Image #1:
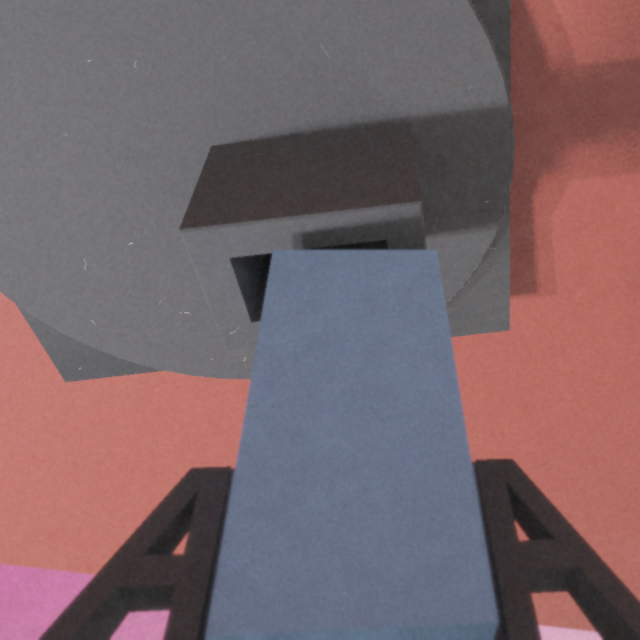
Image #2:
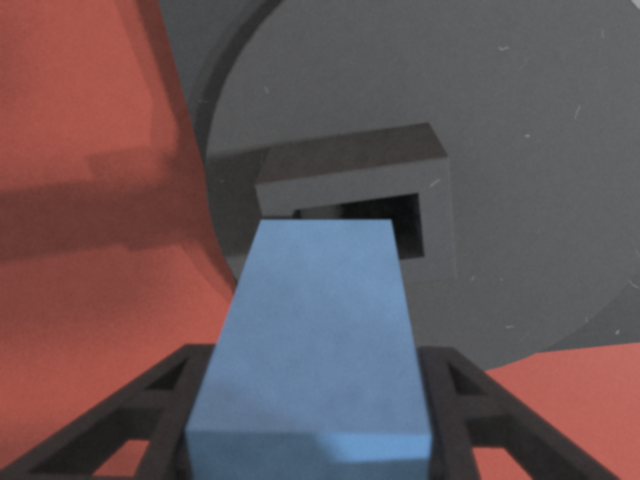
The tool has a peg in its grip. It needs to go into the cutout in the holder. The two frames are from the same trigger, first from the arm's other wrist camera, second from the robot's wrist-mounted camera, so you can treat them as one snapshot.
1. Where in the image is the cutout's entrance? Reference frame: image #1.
[316, 282]
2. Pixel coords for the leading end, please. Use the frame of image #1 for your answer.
[355, 284]
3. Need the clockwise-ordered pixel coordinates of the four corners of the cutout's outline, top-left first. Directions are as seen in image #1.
[229, 257], [386, 239], [396, 305], [251, 322]
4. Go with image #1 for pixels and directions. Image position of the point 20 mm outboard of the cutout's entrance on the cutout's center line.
[309, 368]
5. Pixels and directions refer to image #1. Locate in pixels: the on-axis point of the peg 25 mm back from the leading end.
[355, 401]
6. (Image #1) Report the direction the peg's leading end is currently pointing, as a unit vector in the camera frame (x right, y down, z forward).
[-0.07, -0.60, 0.80]
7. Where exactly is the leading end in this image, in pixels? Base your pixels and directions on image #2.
[326, 252]
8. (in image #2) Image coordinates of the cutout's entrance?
[358, 234]
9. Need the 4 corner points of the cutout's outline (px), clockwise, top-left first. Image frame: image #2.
[290, 210], [418, 192], [424, 257], [303, 272]
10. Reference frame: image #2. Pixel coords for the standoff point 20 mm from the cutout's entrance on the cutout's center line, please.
[361, 281]
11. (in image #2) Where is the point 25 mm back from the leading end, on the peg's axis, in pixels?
[320, 320]
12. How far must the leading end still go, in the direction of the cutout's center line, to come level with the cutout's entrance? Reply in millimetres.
3.7 mm
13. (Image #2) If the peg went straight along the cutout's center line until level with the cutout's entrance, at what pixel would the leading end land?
[326, 244]
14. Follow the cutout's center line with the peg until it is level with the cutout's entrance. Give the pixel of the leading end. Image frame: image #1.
[355, 271]
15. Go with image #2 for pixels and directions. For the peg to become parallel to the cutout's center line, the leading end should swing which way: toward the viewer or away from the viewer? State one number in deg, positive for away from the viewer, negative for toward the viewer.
0
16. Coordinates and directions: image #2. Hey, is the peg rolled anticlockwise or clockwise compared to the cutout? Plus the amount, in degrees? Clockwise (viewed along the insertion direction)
8 deg clockwise
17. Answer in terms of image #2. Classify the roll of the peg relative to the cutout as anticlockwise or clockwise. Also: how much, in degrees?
8 deg clockwise
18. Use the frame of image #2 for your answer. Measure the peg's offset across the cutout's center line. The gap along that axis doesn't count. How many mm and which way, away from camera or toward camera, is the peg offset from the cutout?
2.7 mm away from the camera.
